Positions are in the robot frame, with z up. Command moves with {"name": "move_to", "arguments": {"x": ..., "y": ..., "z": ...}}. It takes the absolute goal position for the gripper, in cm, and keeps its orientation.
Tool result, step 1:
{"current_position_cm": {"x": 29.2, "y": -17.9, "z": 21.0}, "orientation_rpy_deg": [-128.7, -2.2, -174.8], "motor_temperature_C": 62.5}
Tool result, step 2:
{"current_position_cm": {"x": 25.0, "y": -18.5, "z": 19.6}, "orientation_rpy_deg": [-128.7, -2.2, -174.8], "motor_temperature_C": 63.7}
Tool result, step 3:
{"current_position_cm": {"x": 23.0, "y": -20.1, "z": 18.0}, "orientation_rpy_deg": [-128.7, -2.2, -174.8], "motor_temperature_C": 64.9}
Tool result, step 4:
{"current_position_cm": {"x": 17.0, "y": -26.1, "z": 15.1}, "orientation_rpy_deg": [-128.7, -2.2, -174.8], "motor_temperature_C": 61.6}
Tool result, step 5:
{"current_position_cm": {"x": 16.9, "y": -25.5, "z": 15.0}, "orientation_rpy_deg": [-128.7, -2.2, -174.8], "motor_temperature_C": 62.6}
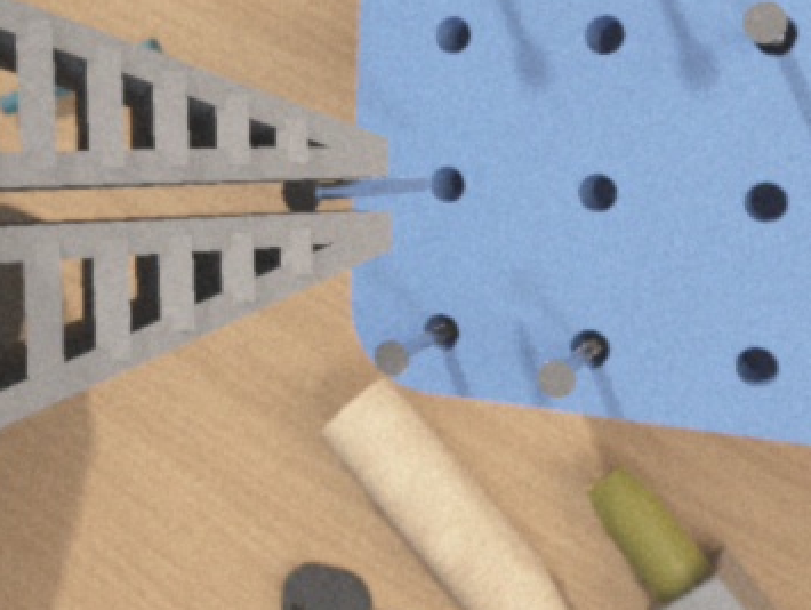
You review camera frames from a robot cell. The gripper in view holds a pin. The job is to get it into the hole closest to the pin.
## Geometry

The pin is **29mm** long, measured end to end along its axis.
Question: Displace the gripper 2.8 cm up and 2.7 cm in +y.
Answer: {"name": "move_to", "arguments": {"x": 16.9, "y": -22.8, "z": 17.8}}

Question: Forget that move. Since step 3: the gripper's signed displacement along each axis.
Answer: {"x": -6.1, "y": -5.4, "z": -3.0}
